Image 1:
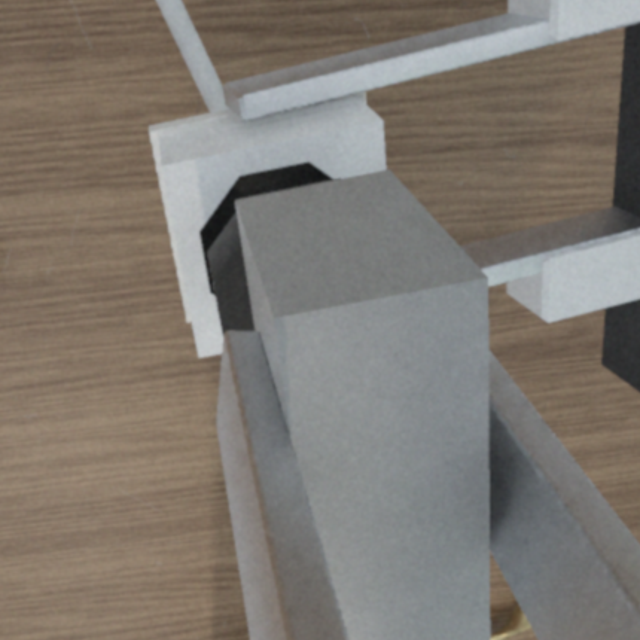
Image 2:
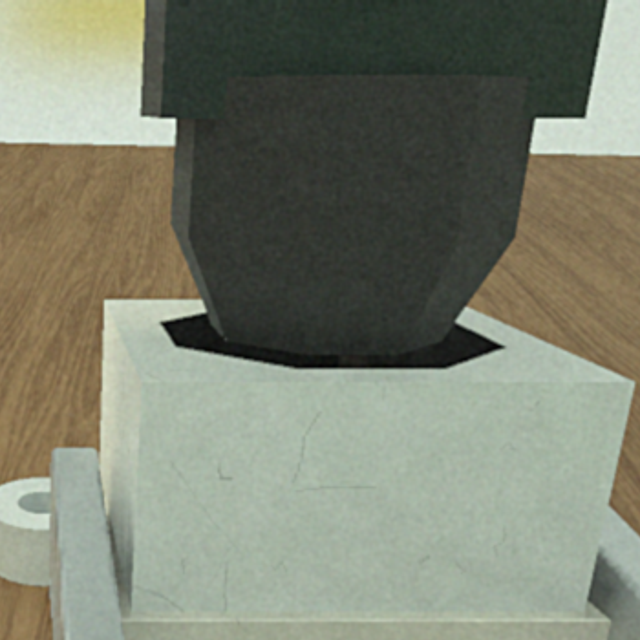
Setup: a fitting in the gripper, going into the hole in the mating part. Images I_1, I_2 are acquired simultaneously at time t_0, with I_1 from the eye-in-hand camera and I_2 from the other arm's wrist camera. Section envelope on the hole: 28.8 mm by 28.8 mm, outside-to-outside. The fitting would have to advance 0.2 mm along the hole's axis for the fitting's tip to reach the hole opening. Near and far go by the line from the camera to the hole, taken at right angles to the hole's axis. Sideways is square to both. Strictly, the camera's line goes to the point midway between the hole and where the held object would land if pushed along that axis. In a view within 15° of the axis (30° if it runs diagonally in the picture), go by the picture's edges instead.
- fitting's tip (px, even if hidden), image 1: (284, 248)
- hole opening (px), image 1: (284, 247)
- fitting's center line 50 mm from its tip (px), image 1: (343, 386)
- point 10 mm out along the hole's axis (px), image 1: (293, 268)
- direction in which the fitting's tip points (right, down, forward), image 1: [-0.02, -0.51, 0.86]
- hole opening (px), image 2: (323, 333)
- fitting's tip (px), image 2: (322, 331)
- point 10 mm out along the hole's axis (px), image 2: (335, 220)
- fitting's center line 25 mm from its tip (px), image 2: (355, 30)
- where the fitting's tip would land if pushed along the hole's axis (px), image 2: (322, 333)
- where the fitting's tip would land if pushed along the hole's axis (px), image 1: (284, 248)
